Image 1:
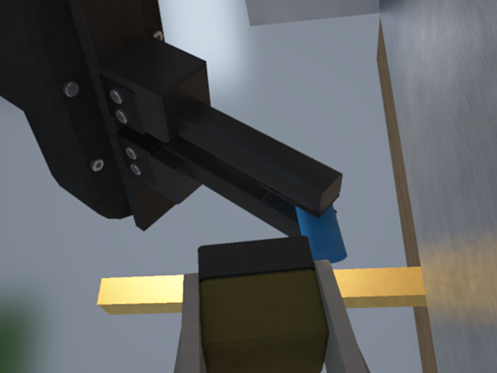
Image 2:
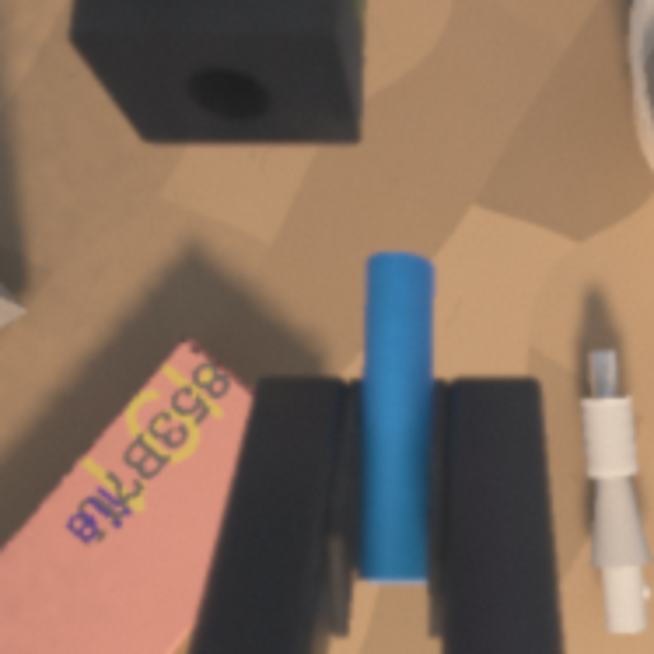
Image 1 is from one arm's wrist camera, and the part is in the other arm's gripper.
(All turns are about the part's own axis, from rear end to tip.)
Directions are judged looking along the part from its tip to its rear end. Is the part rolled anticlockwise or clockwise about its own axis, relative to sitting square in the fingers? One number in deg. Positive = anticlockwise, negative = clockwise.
-6.1
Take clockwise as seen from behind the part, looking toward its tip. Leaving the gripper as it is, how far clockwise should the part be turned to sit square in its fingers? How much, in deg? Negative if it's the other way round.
6.1
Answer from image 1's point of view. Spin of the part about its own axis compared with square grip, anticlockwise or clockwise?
Clockwise
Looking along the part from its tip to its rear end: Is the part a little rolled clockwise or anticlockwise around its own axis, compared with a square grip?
Clockwise
